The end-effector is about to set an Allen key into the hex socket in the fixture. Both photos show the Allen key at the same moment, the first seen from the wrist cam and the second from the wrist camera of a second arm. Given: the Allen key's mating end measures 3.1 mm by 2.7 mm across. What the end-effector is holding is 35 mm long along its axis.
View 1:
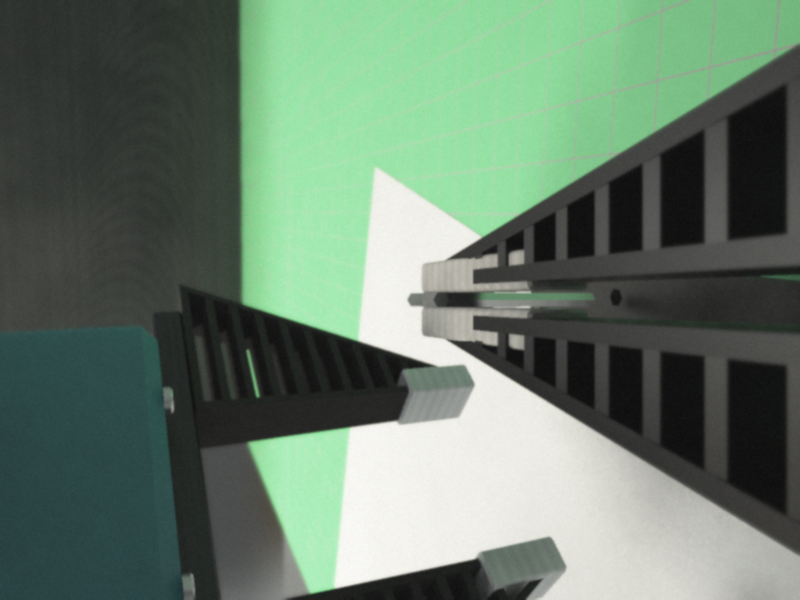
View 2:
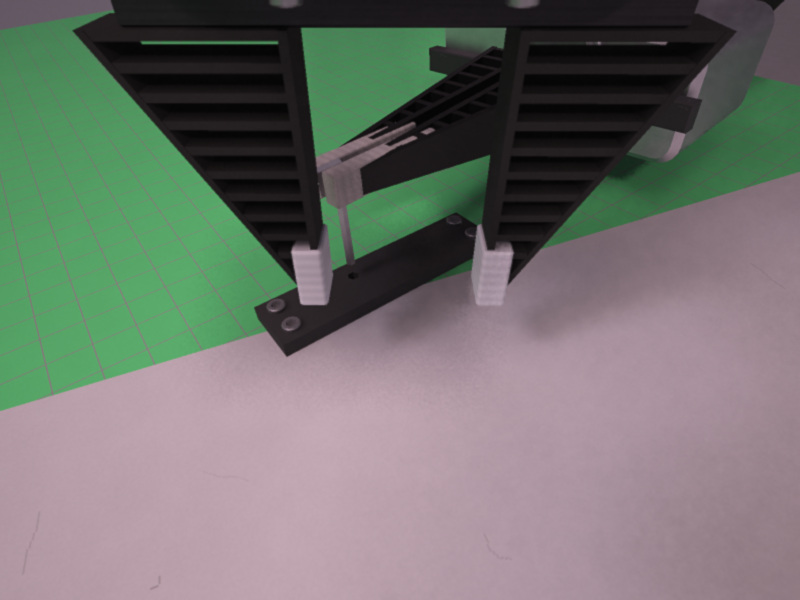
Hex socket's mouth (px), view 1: (615, 297)
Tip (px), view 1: (590, 299)
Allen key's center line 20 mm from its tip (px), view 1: (503, 299)
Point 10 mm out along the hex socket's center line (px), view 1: (574, 298)
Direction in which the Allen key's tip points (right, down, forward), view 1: [0.94, 0.00, 0.35]
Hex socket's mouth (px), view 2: (353, 275)
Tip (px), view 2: (350, 262)
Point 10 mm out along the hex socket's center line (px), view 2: (349, 251)
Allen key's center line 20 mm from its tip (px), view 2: (342, 208)
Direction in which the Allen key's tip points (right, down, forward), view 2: [0.06, 0.74, 0.66]
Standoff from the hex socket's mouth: 6 mm
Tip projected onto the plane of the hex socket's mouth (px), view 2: (352, 276)
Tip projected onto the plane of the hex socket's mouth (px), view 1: (614, 299)
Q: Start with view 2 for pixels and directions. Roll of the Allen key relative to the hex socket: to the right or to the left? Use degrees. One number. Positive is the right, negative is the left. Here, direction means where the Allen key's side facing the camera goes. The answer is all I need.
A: 7
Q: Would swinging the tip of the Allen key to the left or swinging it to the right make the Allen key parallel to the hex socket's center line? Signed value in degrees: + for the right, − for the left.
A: -1
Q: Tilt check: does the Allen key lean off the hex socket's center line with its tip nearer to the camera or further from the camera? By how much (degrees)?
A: 1° nearer
